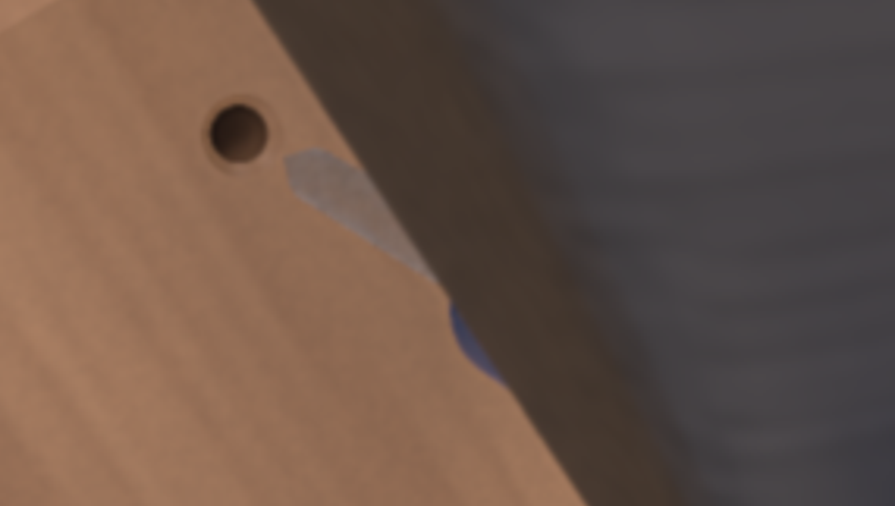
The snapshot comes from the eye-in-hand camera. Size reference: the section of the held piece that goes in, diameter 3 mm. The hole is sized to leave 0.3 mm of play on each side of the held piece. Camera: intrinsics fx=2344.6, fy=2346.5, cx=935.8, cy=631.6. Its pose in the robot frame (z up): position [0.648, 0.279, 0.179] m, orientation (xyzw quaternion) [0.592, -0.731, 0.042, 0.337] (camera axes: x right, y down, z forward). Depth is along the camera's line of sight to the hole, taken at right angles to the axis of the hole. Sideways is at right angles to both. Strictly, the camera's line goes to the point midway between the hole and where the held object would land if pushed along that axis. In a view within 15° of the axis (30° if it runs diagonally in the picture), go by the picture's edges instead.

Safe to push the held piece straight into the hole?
Yes. It's lined up and straight, so slide it straight in.

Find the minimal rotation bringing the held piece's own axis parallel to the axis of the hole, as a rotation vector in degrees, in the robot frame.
[0, 1, 0]

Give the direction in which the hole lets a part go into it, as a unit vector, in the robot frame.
[0.00, 0.00, -1.00]

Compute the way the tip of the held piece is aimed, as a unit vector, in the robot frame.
[0.01, 0.00, -1.00]

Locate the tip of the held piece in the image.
(287, 159)

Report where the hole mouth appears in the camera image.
(242, 136)

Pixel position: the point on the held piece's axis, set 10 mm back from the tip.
(348, 195)

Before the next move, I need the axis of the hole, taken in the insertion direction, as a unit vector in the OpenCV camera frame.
[-0.54, -0.34, 0.77]

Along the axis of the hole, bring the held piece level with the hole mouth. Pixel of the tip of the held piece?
(242, 134)

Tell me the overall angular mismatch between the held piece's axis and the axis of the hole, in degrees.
1 degree
